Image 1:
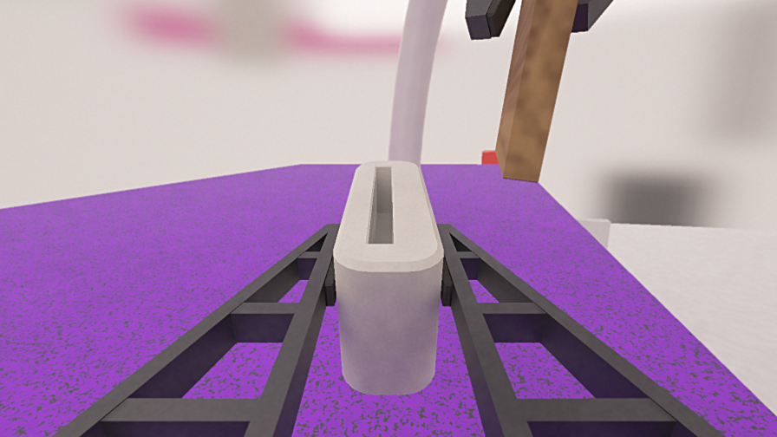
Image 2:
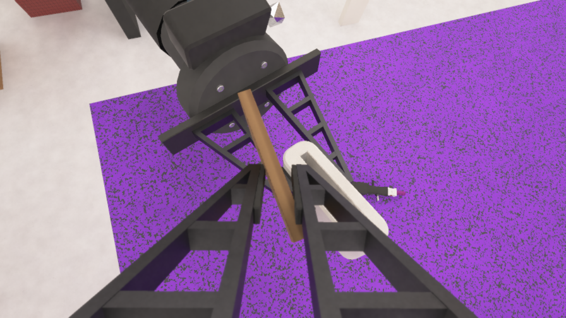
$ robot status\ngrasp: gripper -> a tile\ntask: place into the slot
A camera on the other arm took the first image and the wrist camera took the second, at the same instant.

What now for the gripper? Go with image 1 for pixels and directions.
Tilt the tile's back end 4 deg left and 9 deg closer to the camera, pivoting on its leading end. Roll it 16 deg counterclockwise, as seen from its back end. Move the tile 31.3 mm left and 13.1 mm farther from the camera. Then guide it straight in.
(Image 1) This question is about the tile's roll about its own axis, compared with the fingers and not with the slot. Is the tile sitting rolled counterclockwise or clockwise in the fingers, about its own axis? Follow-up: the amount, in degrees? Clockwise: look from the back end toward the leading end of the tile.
21 deg counterclockwise
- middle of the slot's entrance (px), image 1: x=382, y=194
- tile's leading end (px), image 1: x=509, y=161
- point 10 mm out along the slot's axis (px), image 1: x=382, y=160
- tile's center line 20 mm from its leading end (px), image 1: x=527, y=66
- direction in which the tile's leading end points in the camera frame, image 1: [-0.09, 0.95, 0.28]
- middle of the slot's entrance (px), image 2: x=335, y=189
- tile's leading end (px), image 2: x=275, y=185
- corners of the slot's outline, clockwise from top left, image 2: x=300, y=155, x=307, y=151, x=375, y=227, x=368, y=233
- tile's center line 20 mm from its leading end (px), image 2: x=273, y=176
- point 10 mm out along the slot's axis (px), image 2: x=338, y=182
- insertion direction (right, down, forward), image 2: [0.02, 0.45, 0.89]
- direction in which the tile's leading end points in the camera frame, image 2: [0.01, 0.30, 0.95]
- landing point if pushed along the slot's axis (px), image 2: x=276, y=194
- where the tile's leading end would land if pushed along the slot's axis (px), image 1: x=500, y=219
